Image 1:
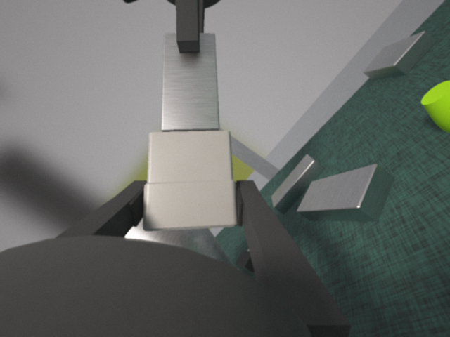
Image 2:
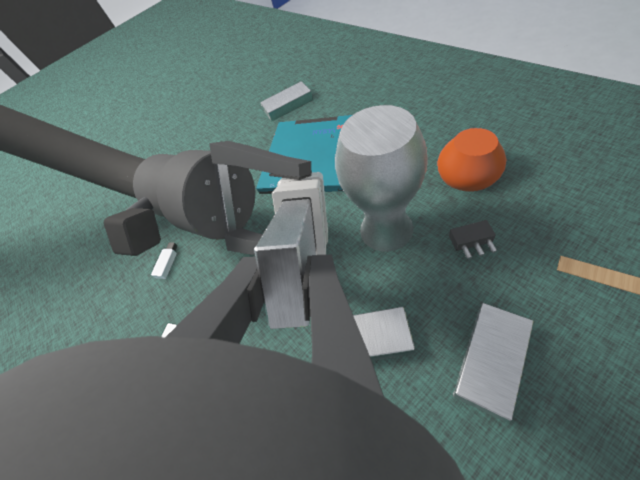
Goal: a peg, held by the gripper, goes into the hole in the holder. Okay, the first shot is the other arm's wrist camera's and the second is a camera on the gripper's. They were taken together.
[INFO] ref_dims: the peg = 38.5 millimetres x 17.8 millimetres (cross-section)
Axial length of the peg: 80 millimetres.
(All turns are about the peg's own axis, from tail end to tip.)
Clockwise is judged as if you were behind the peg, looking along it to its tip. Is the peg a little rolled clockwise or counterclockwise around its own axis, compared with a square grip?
Counterclockwise
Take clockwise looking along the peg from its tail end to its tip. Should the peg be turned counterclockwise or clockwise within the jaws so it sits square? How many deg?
3° clockwise
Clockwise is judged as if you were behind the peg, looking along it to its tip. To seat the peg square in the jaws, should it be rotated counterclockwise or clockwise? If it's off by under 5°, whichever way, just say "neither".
neither
